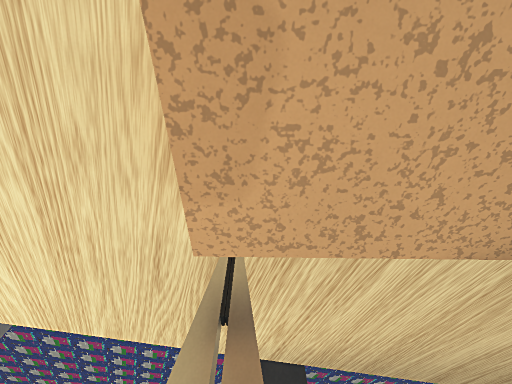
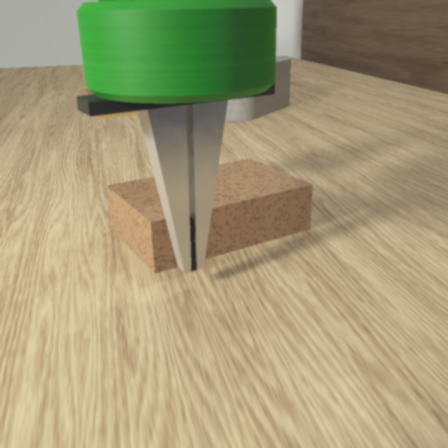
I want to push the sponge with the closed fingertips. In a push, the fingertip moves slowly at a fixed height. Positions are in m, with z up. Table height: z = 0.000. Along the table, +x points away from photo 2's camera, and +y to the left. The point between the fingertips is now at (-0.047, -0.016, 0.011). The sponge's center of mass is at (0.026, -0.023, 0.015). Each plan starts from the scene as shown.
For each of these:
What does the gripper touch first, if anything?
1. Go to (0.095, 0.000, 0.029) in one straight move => The sponge
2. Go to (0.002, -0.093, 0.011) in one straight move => Nothing
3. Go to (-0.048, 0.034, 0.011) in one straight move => Nothing
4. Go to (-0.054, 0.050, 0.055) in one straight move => Nothing
